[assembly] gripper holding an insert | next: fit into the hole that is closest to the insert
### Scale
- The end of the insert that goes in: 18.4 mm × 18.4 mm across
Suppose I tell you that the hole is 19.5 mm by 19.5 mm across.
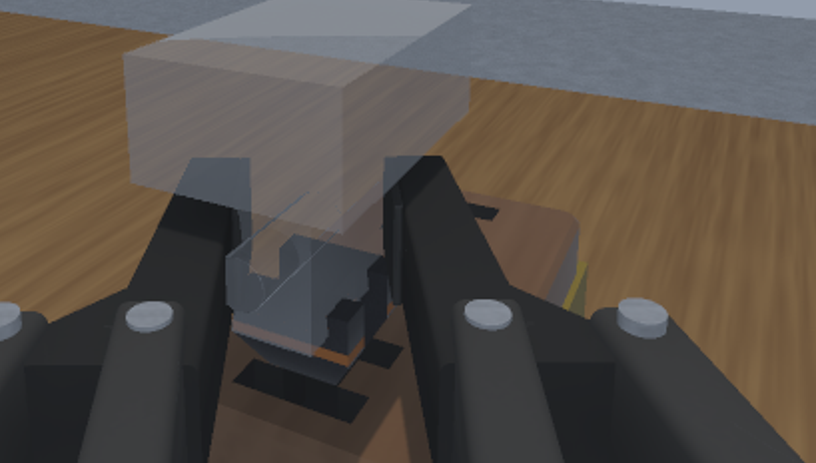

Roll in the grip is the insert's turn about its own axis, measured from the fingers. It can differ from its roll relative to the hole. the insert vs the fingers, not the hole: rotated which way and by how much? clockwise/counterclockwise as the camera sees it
clockwise, 28°
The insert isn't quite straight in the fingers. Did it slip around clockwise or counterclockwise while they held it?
It slipped around clockwise, 28 degrees.
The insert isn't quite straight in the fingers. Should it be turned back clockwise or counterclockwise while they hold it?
It should be turned back counterclockwise, 28 degrees.
